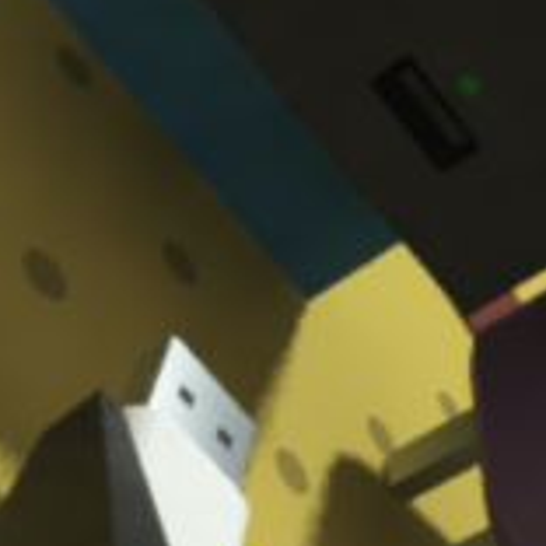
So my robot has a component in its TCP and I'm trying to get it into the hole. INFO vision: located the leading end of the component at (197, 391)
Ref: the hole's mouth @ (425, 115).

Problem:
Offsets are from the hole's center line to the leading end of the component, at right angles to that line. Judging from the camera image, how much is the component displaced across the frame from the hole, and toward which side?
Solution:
14 mm toward the left
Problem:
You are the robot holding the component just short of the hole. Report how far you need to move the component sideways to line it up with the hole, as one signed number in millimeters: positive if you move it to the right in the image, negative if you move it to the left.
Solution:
+14 mm
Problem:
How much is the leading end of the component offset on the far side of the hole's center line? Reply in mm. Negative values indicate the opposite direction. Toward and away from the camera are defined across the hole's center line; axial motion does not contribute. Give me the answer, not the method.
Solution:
18
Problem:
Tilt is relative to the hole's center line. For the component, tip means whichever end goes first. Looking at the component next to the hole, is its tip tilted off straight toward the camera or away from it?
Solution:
Its tip is tilted off toward the camera.
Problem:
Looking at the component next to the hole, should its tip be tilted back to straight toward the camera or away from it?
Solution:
Its tip should be tilted back away from the camera.
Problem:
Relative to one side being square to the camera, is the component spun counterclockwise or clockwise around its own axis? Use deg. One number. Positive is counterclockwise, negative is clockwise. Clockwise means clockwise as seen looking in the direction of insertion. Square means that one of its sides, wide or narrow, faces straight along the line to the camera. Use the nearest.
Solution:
-36
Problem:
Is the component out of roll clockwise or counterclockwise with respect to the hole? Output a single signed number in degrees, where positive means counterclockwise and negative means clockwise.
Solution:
-1
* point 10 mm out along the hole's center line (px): (419, 154)
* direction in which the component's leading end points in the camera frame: [0.20, -0.56, 0.81]
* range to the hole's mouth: 14.8 cm
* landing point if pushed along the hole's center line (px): (252, 236)
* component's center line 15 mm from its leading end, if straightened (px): (163, 489)
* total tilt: 2 degrees
